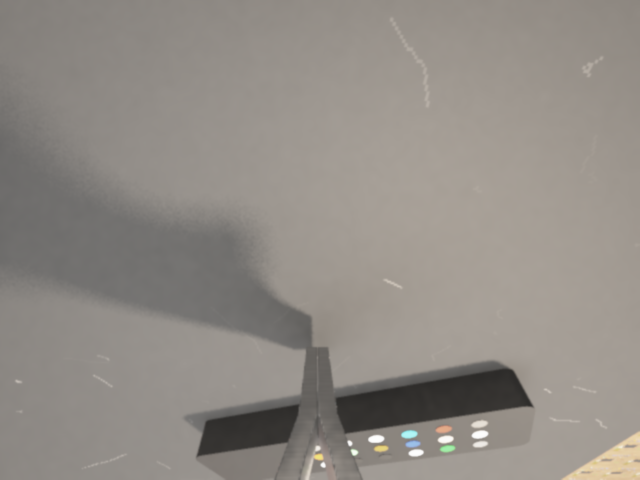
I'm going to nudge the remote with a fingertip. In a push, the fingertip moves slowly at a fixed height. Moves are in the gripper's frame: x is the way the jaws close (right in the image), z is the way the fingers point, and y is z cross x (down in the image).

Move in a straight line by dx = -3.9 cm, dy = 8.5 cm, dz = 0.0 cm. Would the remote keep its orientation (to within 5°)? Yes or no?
No

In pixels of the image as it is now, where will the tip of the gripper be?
[248, 449]
